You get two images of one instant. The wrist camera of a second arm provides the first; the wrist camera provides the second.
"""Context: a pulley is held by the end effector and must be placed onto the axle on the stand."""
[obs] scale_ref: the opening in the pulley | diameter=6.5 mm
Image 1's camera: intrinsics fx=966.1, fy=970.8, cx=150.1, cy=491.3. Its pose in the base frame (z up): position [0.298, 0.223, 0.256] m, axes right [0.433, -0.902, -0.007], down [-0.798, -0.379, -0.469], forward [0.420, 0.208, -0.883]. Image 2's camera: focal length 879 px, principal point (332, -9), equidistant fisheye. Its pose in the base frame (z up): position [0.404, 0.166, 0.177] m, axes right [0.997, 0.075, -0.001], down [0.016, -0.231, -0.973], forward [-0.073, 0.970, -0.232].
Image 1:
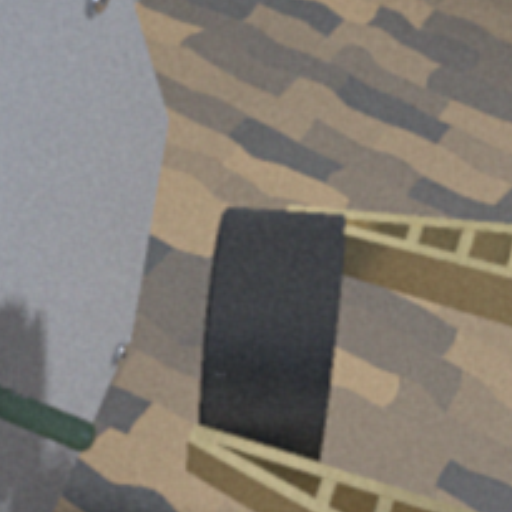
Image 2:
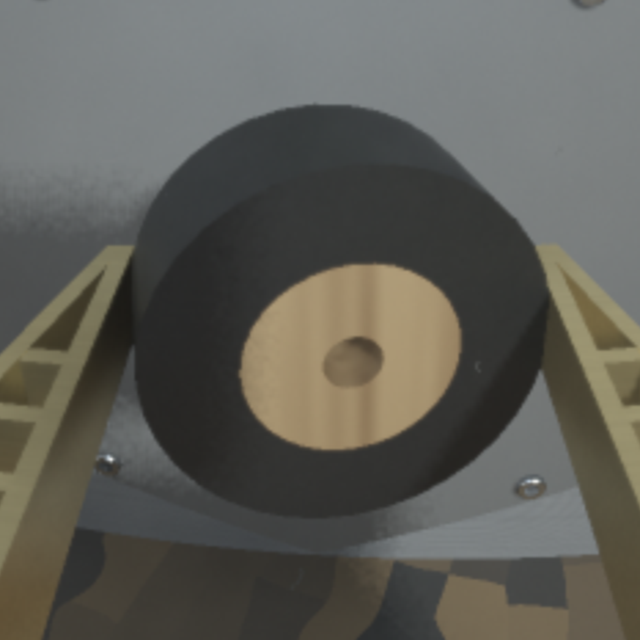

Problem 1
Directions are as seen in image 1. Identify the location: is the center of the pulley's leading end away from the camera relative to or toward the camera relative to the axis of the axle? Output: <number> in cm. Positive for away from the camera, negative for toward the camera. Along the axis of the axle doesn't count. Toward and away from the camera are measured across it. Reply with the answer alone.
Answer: -0.38

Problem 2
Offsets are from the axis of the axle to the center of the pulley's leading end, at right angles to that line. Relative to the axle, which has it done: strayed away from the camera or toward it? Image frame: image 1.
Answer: toward

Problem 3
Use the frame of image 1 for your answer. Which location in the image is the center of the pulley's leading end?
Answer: (213, 338)

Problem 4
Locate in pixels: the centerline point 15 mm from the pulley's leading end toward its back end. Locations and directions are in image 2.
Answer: (342, 338)

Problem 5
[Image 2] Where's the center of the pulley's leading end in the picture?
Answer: (314, 274)

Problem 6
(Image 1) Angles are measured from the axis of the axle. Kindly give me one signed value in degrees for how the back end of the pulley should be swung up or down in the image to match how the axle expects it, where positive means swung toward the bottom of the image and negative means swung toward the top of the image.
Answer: +16°

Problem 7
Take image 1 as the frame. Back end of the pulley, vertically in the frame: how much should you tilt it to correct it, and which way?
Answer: 16°, down

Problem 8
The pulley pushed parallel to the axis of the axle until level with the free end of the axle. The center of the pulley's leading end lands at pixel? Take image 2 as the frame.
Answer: (324, 217)

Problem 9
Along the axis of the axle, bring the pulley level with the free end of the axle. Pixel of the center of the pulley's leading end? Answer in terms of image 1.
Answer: (136, 309)

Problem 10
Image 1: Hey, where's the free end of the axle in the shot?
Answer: (91, 439)

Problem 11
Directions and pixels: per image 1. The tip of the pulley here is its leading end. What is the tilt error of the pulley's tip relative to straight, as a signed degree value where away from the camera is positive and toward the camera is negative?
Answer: -6°

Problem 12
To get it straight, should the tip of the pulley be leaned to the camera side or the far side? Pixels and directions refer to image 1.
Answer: Lean it 6° to the far side.

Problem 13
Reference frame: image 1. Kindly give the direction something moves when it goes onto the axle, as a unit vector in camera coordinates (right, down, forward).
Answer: [-0.90, -0.38, 0.21]

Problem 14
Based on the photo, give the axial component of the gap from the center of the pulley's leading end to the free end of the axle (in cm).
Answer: 1.51 cm

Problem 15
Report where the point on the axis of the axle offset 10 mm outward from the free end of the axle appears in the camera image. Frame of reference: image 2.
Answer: (180, 343)

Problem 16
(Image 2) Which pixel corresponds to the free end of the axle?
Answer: (195, 305)
